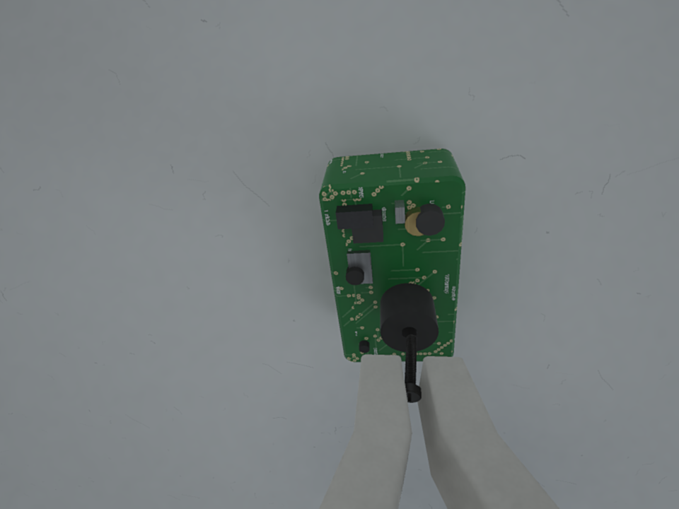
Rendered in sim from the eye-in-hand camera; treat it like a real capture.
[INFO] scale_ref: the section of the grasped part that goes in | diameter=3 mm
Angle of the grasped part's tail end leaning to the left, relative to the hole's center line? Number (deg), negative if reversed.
5.8
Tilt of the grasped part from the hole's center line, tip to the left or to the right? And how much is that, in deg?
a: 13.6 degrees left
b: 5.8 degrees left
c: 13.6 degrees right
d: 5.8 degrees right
d
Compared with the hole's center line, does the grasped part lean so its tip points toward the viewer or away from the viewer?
toward
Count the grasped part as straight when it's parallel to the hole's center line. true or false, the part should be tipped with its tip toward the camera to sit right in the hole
false
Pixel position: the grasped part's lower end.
(411, 337)
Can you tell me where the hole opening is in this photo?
(409, 332)
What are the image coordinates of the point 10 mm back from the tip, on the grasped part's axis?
(410, 368)
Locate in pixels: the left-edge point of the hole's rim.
(401, 333)
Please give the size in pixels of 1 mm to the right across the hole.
3.6
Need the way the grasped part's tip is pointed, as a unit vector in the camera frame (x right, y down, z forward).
[0.17, -0.65, 0.74]
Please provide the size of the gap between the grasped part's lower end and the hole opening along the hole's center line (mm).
1.6
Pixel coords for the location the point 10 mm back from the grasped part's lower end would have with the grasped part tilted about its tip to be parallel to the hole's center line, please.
(414, 366)
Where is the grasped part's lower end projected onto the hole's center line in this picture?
(409, 336)
